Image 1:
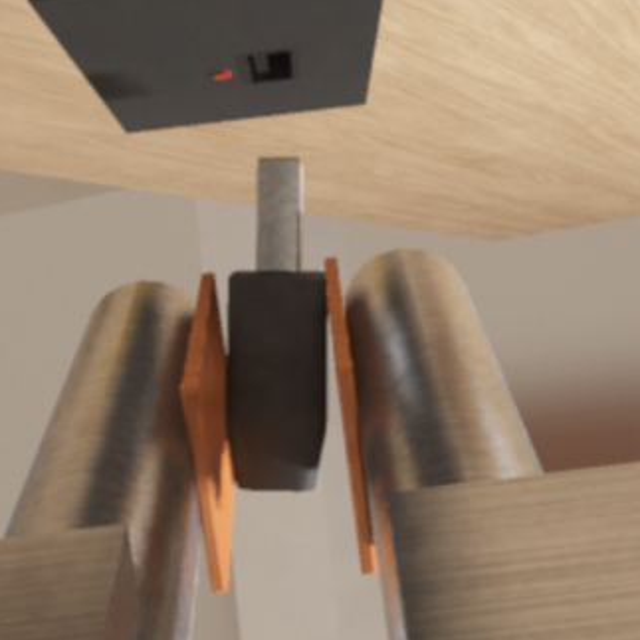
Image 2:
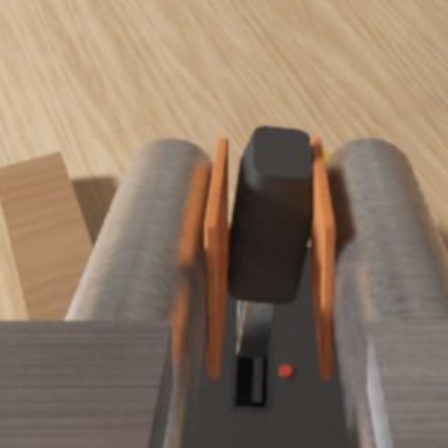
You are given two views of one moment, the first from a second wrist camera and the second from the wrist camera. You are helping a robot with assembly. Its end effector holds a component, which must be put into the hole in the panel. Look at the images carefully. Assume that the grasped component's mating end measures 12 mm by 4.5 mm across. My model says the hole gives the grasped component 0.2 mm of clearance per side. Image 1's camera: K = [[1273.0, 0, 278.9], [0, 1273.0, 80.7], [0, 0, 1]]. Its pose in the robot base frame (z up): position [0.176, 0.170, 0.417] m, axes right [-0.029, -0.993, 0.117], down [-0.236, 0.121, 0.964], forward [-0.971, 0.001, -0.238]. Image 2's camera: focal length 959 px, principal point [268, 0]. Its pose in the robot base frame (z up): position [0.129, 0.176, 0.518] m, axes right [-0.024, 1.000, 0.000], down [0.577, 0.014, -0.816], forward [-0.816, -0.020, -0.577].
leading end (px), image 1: [281, 160]
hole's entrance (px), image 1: [269, 67]
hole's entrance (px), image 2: [252, 371]
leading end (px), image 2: [251, 326]
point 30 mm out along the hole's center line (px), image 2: [249, 244]
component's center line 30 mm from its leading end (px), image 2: [278, 173]
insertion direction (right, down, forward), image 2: [0.00, 0.82, 0.58]
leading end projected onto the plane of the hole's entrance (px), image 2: [252, 367]
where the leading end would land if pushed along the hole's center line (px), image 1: [270, 68]
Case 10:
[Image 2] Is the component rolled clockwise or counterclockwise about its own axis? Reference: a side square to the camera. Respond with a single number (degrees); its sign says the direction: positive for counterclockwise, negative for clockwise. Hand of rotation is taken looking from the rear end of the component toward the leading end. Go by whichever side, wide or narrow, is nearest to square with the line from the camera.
+7
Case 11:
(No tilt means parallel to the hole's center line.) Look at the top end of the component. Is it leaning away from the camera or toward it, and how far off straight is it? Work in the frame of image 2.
Away from the camera, 6 degrees
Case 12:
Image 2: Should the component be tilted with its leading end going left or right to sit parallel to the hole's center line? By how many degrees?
right, 8 degrees
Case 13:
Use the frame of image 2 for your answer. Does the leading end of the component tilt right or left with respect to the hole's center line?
left
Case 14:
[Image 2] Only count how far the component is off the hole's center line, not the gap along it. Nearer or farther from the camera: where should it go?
nearer
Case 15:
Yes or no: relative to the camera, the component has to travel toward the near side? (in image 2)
Yes
